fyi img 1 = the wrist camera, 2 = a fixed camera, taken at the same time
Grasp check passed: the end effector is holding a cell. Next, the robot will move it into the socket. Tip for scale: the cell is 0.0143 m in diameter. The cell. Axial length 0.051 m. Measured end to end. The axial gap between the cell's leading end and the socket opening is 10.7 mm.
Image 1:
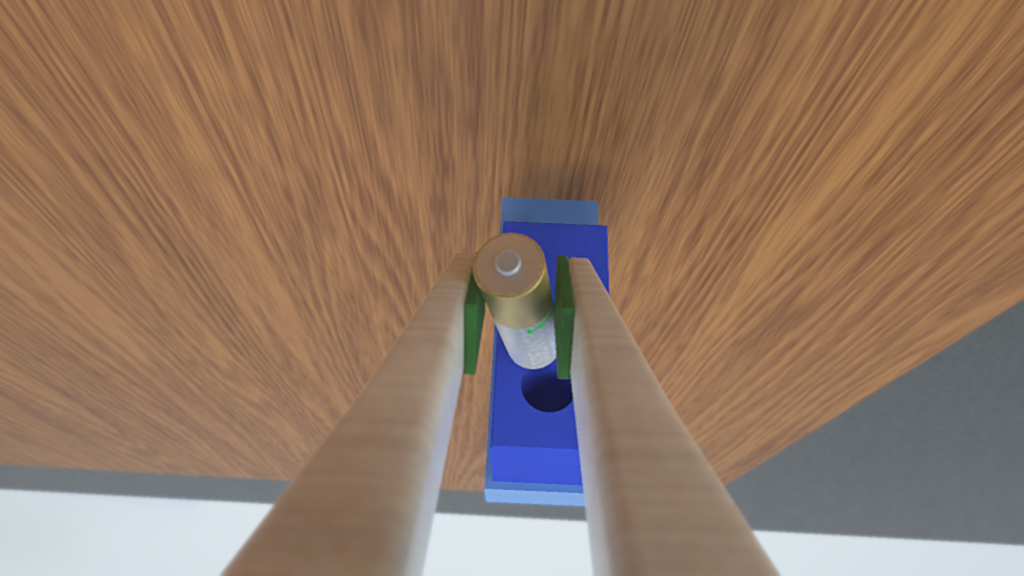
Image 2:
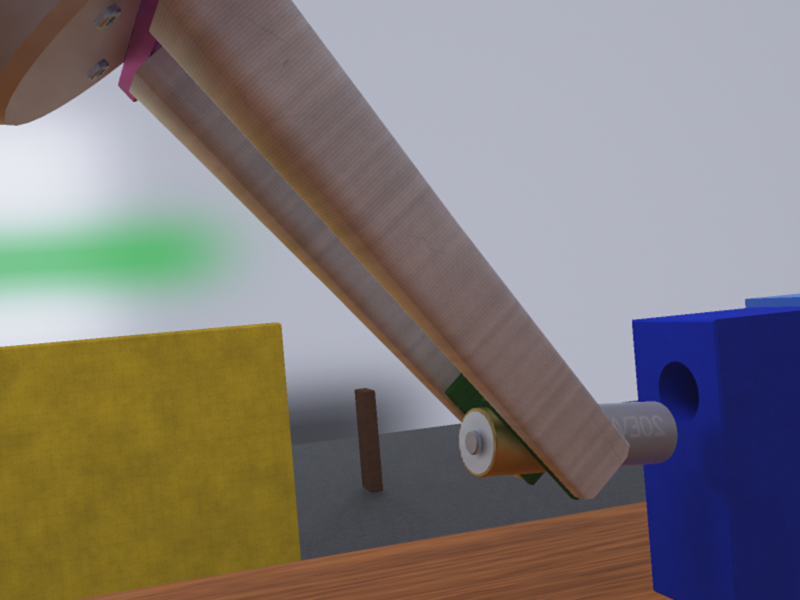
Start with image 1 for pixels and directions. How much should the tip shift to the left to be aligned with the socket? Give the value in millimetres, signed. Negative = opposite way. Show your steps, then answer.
Tip at (533, 343), socket at (548, 385)
Gap along the axis ≈ 10.7 mm
Pushed straight in, it lands at (532, 358)
Its miss has a component of 19.6 px to the left
Scale that way ≈ 3.65 px/mm
Offset = 19.6 / 3.65 = 5.4 mm
So: -5.4
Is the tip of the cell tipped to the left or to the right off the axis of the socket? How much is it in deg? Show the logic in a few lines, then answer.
Tip at (533, 343)
50 mm back along its center line: (508, 264)
If it were straight, that would be at (543, 241)
The difference has a component of 31.2 px to the left
At about 5.08 px/mm, that's 31.2 / 5.08 = 6.1 mm
Its rear end leans asin(6.1 / 50) = 7° that way, so its tip points to the right
So: right, 7 degrees
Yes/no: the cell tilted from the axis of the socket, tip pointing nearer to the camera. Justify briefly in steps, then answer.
Tip at (533, 343)
50 mm back along its center line: (508, 264)
If it were straight, that would be at (543, 241)
The difference has a component of 24.8 px nearer to the camera
At about 4.37 px/mm, that's 24.8 / 4.37 = 5.7 mm
Its rear end leans asin(5.7 / 50) = 7° that way, so its tip points further from the camera
So: no
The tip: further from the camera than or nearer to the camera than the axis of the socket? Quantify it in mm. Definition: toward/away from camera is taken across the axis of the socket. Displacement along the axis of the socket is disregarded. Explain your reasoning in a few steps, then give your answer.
Image 1: tip at (533, 343), socket at (548, 385)
Image 2: tip at (655, 432), socket at (678, 392)
Let g be the gap along the axis, d the offset away from image 1's camera, and s the offset to the right in image 1
s ≈ -5.4 mm
In image 1 it looks 10.3 mm out along the axis: 0.35 g + 0.94 d + 0.04 s = 10.3
In image 2 it looks 6.5 mm out along the axis: 0.8 g + 0.15 d + 0.58 s = 6.5
Solving: g = 10.7 mm, d = 7.2 mm
So: further, 7.2 mm
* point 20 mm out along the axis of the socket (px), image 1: (553, 357)
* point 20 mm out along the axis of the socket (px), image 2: (608, 402)
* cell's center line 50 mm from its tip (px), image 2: (476, 442)
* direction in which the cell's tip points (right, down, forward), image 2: [0.88, 0.03, 0.48]
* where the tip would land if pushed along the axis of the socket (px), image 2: (693, 426)
